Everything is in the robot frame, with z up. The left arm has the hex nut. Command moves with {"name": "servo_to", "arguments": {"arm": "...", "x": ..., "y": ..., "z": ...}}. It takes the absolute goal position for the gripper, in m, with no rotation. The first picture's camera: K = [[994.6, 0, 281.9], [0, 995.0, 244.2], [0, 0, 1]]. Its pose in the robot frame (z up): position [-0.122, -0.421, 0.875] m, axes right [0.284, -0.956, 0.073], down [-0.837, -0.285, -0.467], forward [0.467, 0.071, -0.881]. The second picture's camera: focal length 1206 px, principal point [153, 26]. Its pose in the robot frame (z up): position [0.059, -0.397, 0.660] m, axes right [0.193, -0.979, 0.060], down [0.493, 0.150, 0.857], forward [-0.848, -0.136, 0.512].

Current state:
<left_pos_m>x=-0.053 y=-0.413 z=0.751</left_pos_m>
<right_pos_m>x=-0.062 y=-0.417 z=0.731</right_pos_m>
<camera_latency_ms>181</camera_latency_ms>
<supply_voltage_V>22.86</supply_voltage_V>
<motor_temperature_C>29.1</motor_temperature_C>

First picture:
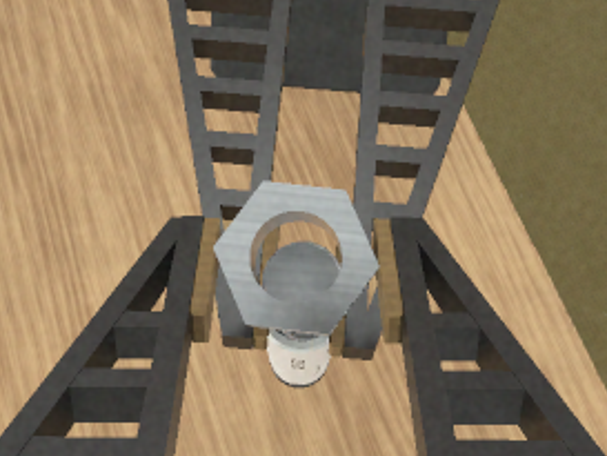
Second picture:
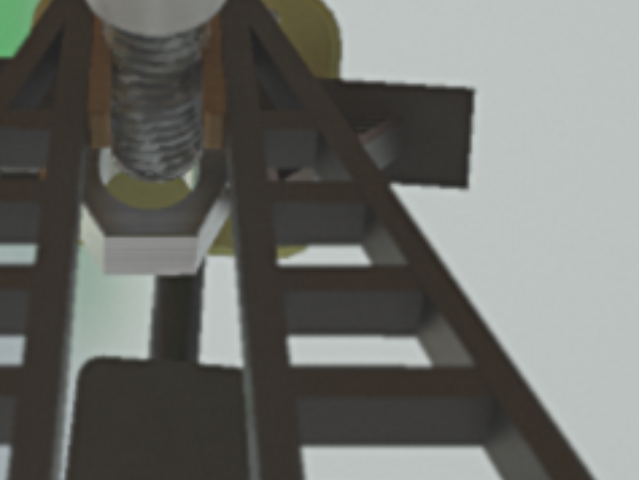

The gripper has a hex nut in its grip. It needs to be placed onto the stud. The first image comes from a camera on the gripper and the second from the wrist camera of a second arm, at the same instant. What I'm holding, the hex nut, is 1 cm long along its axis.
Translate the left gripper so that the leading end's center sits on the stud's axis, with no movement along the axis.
{"name": "servo_to", "arguments": {"arm": "left", "x": -0.055, "y": -0.414, "z": 0.750}}
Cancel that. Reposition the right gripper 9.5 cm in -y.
{"name": "servo_to", "arguments": {"arm": "right", "x": -0.062, "y": -0.512, "z": 0.731}}
